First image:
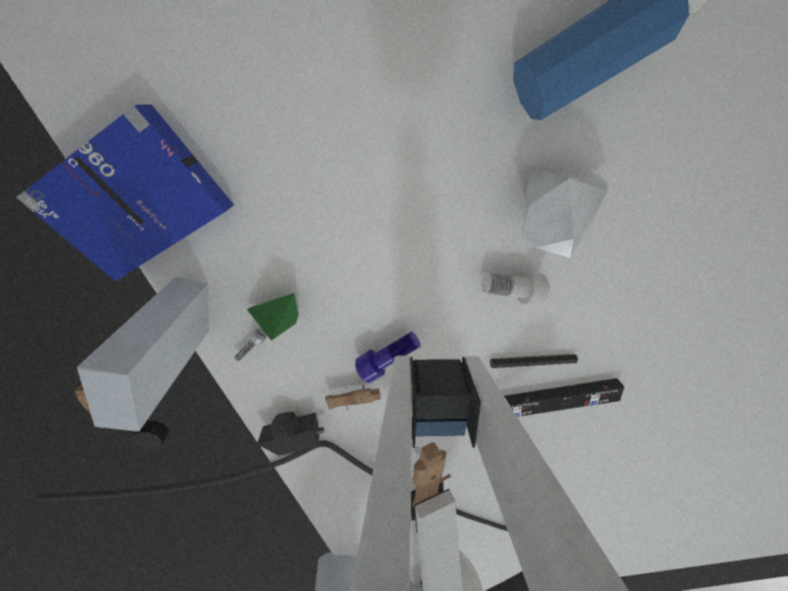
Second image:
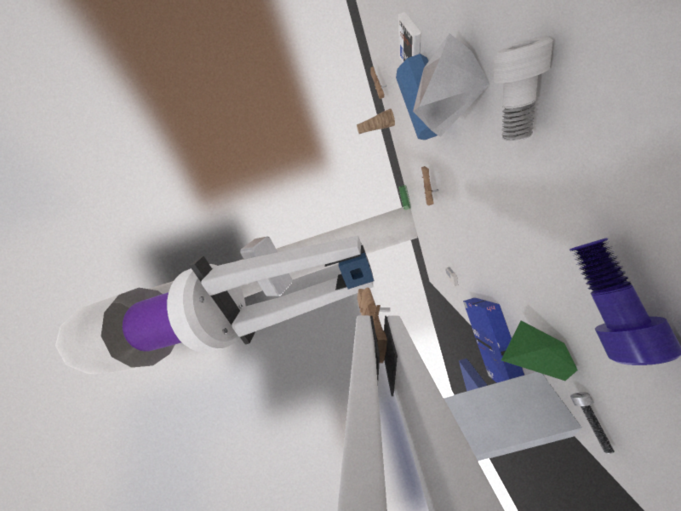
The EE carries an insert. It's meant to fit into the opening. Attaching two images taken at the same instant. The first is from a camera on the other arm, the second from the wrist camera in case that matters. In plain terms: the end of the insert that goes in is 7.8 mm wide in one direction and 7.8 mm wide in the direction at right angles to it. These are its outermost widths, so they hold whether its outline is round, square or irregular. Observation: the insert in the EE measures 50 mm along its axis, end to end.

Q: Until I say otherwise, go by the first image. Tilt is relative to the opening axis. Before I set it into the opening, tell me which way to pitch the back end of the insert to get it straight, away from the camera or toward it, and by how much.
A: Toward the camera by 3.5°

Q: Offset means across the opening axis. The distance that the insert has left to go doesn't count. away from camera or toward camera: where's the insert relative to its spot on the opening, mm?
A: away from camera, 2 mm

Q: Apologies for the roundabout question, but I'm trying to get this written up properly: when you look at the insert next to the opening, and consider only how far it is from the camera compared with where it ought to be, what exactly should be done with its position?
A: Move it closer to the camera
